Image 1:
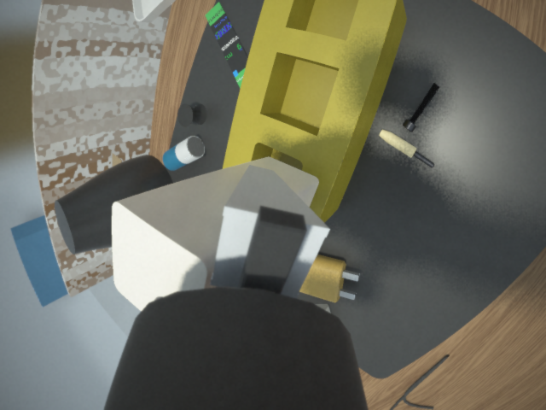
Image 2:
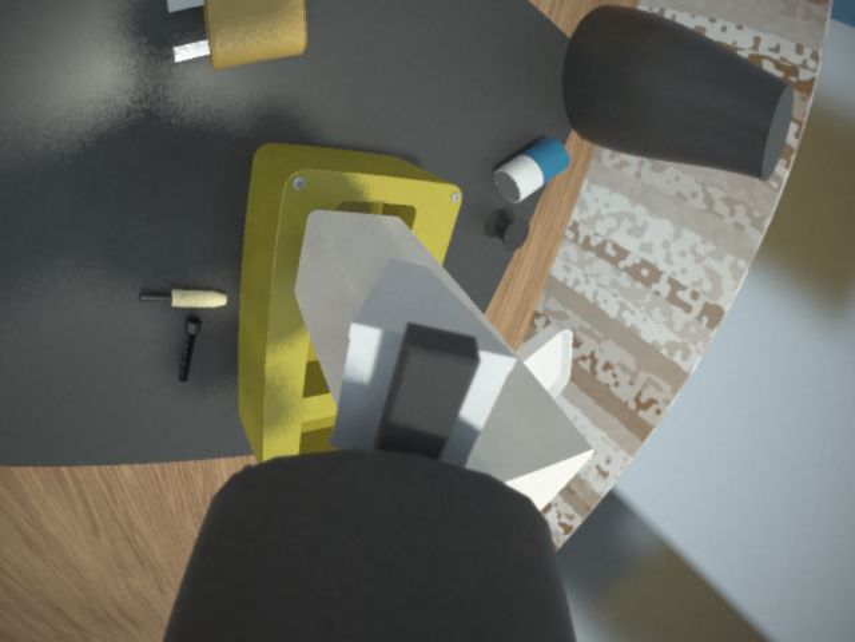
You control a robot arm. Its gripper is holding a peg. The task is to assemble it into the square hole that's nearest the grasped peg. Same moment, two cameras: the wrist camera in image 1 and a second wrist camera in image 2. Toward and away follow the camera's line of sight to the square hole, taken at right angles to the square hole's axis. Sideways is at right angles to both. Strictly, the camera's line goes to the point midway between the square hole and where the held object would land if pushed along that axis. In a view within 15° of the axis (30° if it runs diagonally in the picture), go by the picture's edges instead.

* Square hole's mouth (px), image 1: [271, 176]
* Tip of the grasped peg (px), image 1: [282, 193]
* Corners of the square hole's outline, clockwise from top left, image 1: [256, 140], [304, 162], [287, 213], [244, 189]
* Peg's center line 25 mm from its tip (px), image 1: [266, 204]
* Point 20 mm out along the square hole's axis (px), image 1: [255, 183]
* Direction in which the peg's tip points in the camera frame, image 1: [0.39, -0.27, 0.88]
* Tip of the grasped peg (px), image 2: [347, 257]
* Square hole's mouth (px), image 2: [370, 245]
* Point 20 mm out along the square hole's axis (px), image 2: [392, 265]
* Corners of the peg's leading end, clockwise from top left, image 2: [309, 209], [404, 217], [379, 297], [293, 297]
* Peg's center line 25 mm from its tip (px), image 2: [368, 293]
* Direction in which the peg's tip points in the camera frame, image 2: [-0.43, -0.62, 0.66]
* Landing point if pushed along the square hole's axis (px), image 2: [334, 243]
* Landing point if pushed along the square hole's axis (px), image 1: [292, 188]

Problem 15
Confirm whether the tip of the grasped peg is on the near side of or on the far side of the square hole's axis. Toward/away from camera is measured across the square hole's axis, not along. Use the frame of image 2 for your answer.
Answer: Near side

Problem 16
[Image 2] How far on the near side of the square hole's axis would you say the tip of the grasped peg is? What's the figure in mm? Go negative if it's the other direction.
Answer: 14.5

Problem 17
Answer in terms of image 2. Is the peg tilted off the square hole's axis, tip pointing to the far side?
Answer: Yes

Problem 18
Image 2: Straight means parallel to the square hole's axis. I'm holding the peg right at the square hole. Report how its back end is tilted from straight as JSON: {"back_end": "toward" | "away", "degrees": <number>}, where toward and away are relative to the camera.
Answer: {"back_end": "toward", "degrees": 2}

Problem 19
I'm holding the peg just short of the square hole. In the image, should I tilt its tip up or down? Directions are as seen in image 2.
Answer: Down
